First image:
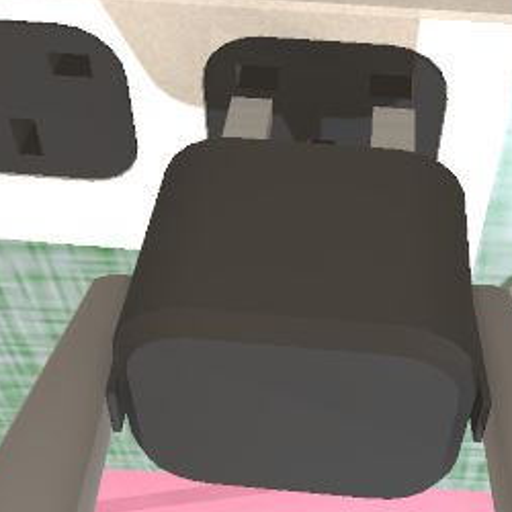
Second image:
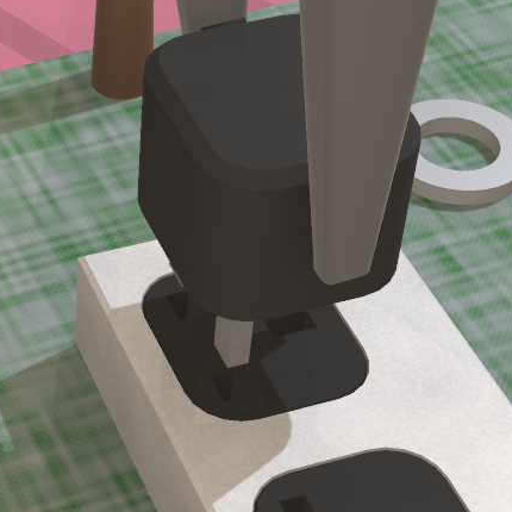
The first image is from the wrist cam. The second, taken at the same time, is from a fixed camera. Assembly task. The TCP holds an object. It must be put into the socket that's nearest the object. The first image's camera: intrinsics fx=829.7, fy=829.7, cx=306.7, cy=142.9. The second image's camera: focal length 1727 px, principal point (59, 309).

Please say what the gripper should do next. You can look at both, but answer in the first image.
It's lined up and straight, so push it straight in.
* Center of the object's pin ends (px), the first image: (320, 155)
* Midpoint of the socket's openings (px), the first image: (322, 126)
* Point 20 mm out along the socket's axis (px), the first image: (313, 210)
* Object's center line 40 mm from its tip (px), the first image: (297, 365)
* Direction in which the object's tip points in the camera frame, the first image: [0.09, -0.66, 0.74]
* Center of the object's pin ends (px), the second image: (255, 302)
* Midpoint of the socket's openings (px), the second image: (253, 332)
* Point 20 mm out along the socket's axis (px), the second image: (262, 252)
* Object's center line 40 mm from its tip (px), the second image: (276, 129)
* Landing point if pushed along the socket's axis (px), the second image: (252, 331)
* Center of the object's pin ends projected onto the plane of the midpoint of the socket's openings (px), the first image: (323, 126)
